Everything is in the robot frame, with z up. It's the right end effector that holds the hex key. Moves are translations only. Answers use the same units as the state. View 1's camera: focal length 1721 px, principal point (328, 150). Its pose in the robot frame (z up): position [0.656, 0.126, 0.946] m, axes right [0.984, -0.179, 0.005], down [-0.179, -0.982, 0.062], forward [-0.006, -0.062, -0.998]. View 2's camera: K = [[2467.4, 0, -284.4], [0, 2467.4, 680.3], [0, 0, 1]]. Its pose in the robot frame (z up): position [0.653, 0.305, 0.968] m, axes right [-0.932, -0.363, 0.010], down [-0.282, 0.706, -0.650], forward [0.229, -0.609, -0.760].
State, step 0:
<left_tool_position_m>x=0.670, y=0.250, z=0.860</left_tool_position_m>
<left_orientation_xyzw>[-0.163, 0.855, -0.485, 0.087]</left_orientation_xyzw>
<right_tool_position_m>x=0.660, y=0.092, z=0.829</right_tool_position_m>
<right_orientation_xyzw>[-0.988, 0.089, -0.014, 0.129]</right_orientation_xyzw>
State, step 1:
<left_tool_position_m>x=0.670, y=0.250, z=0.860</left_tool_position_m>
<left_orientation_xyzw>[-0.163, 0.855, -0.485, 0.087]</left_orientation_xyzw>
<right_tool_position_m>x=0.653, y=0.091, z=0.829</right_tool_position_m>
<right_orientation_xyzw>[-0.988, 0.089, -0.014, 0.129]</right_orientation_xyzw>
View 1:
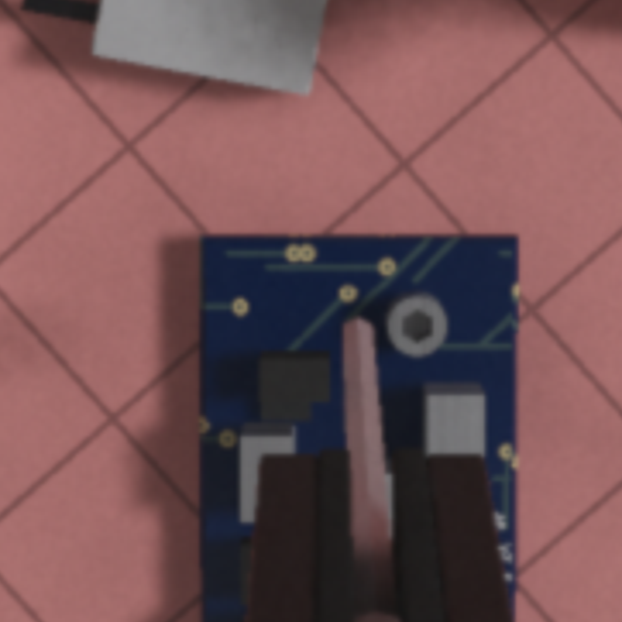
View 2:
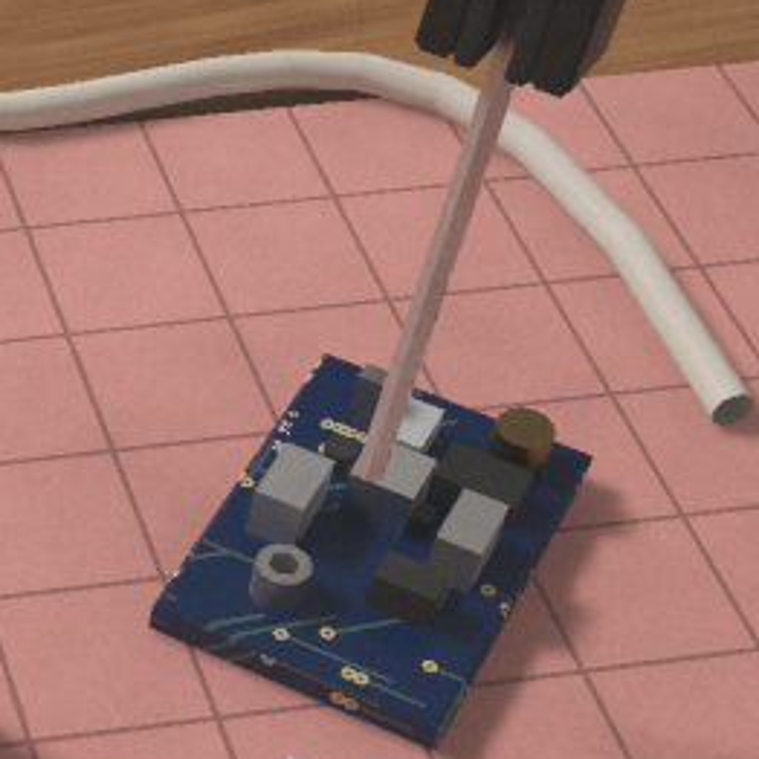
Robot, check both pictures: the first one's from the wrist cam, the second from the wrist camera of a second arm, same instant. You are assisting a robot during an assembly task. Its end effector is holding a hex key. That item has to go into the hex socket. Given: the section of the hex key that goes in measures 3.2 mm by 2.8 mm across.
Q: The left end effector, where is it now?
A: x=0.670, y=0.250, z=0.860

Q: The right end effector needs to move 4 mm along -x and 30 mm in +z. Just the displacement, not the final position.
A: x=-0.004, y=0.000, z=0.030

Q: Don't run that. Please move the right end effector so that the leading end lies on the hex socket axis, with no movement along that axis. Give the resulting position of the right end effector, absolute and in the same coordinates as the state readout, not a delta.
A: x=0.660, y=0.087, z=0.829

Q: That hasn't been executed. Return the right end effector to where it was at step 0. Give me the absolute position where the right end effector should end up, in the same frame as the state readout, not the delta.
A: x=0.660, y=0.092, z=0.829
